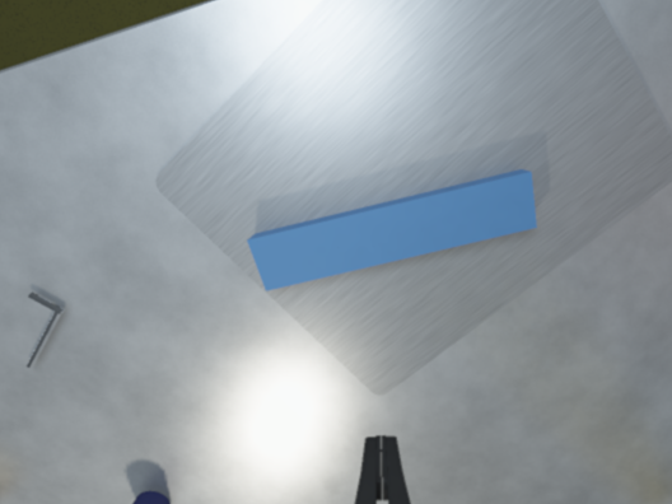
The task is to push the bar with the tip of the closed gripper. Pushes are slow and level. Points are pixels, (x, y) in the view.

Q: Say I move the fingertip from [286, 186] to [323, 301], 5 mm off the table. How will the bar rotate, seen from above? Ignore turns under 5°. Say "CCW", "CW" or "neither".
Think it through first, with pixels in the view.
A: In the view, it goes mostly down.
The center of mass is at [392, 230].
The push's line passes left of the center of mass.
Pushing down, left of the center of mass, turns it counterclockwise.
Answer: CCW
